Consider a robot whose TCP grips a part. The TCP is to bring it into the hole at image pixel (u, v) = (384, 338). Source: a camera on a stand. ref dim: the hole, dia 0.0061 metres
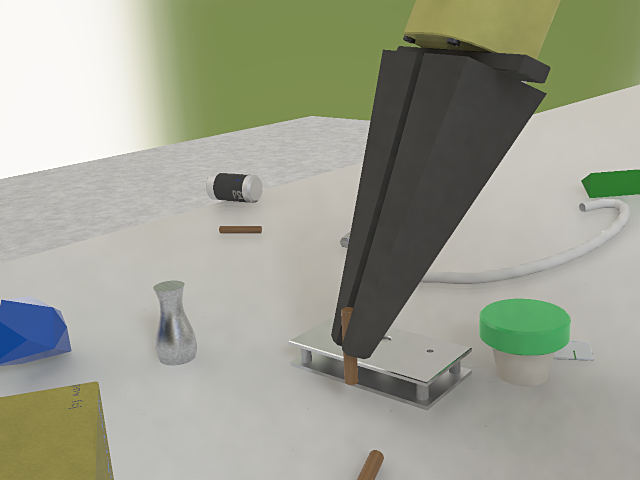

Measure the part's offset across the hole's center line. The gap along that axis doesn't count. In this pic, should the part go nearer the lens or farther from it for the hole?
Farther
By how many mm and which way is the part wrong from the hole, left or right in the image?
15 mm left
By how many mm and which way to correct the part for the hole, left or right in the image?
15 mm right
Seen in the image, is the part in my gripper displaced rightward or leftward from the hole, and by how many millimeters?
Leftward, 15 mm
